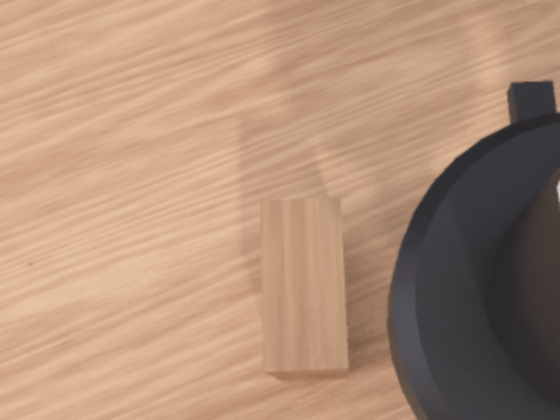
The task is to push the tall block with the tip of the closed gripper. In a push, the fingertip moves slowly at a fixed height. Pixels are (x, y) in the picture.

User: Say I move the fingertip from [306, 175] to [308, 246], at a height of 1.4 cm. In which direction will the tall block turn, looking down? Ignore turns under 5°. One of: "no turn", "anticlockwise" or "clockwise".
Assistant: no turn
